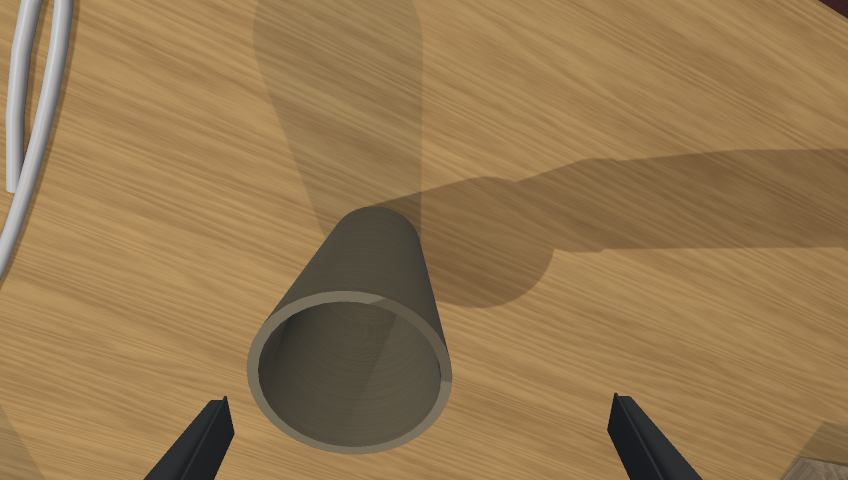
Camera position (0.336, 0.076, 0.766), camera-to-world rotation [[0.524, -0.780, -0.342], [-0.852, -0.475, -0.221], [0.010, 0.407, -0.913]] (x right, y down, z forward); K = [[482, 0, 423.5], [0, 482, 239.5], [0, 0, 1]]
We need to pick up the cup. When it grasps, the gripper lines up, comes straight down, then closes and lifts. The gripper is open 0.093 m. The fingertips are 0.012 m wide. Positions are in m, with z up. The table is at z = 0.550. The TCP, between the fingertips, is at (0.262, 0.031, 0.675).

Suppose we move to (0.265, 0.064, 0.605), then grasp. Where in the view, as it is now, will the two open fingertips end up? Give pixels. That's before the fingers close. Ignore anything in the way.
(215, 230) and (473, 228)

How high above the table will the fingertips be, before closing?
0.055 m

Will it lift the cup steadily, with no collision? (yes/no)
no

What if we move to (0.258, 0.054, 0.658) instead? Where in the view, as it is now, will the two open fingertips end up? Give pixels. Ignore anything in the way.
(163, 344) and (509, 341)

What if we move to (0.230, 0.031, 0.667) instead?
(196, 470) and (524, 467)

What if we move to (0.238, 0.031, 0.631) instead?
(247, 365) and (517, 363)
